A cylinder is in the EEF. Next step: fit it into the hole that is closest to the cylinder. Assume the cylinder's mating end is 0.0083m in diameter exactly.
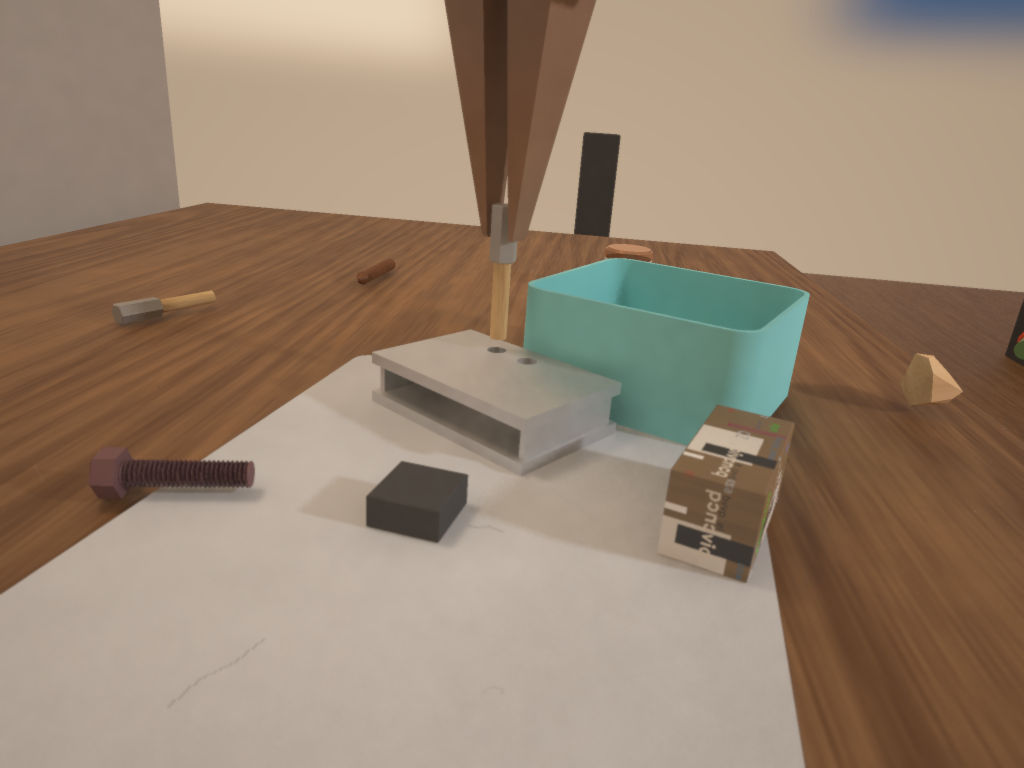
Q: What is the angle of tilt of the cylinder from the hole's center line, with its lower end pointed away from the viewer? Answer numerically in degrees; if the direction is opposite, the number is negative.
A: 0

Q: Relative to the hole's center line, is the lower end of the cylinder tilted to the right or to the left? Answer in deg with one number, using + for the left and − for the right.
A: 0

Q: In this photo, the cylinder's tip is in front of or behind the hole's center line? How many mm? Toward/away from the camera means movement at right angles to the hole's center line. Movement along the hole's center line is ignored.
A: Behind, 0.2 mm

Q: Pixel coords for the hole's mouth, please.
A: (496, 350)

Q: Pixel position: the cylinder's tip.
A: (498, 337)

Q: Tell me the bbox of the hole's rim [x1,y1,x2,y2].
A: [487, 347, 506, 353]

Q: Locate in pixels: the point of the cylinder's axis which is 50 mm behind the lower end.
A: (504, 235)

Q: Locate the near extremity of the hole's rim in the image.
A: (496, 353)

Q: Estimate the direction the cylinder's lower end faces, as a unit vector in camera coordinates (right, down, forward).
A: [-0.07, 0.93, 0.35]

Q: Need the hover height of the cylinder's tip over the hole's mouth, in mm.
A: 6.4 mm

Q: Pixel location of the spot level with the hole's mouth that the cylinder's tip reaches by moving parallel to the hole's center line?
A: (497, 350)

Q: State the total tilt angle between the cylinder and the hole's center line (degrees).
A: 0°
